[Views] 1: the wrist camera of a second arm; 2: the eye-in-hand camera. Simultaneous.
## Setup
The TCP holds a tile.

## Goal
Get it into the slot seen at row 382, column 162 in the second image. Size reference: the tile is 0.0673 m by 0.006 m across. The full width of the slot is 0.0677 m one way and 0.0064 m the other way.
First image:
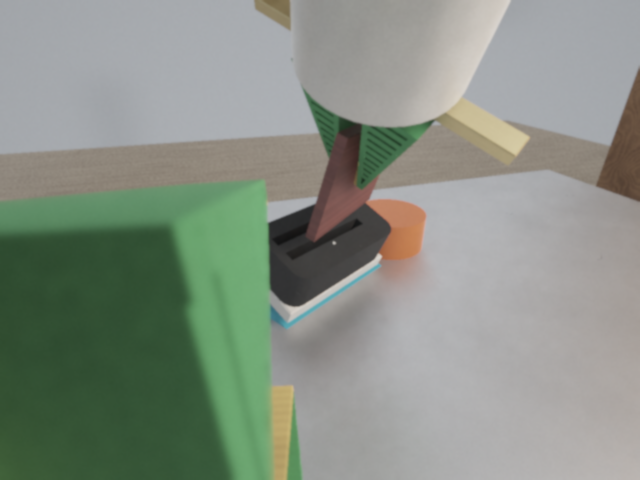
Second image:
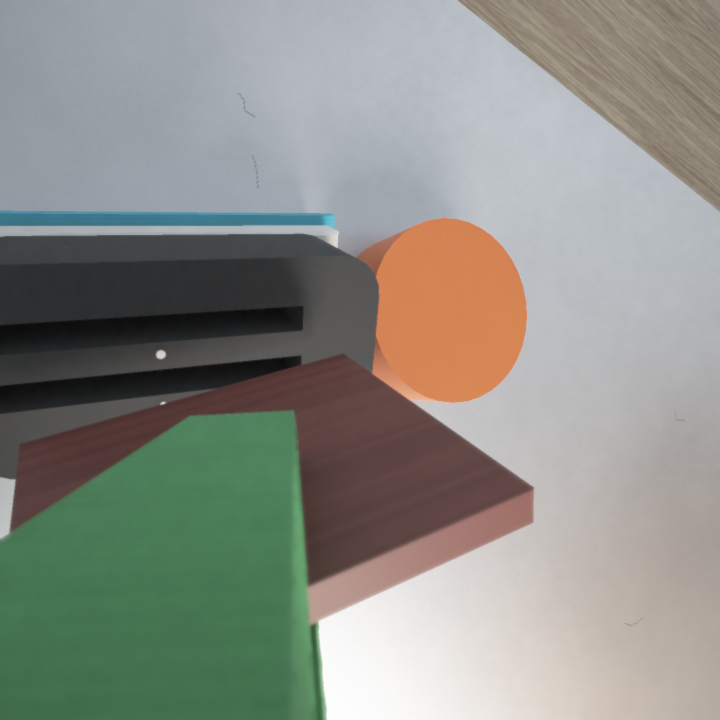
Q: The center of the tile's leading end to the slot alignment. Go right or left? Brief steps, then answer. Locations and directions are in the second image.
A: Leading end at (200, 406), slot at (162, 382)
Gap along the axis ≈ 15.7 mm
Pushed straight in, it lands at (186, 377)
Its miss has a component of 24.6 px right
Scale that way ≈ 4.51 px/mm
Offset = 24.6 / 4.51 = 5.5 mm
Final answer: Left
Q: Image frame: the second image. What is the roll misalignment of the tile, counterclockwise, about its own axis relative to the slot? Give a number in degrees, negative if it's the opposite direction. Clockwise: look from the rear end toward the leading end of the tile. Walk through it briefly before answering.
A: Across its leading end, its midline runs from (24, 457) to (344, 364)
Matched to the slot, that would run from (18, 430) to (345, 387)
So it's rolled about 10° counterclockwise
Final answer: 10
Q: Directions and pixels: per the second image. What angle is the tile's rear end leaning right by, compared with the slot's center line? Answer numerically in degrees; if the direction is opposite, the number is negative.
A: 2
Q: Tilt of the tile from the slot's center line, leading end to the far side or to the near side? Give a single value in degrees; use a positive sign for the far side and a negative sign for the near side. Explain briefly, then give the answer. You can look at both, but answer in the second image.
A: If it were straight, the tile would be seen about 29° from end-on
It's seen about 25° from end-on
Its rear end leans 29 - 25 = 4° to the near side, so its leading end points to the far side
Final answer: 4
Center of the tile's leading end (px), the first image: (340, 216)
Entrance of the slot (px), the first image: (327, 237)
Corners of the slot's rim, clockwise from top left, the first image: (285, 253), (356, 218), (363, 223), (292, 260)
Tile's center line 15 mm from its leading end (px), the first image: (347, 196)
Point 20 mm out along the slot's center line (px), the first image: (337, 214)
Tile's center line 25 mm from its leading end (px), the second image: (230, 458)
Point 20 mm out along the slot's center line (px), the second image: (177, 421)
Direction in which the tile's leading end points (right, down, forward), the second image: [-0.44, -0.30, 0.85]
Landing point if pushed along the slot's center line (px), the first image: (332, 233)
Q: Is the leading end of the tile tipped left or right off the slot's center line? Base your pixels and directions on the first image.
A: Right
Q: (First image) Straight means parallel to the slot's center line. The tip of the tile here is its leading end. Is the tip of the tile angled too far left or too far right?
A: Too far right
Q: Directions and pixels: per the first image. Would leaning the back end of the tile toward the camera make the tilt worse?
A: No
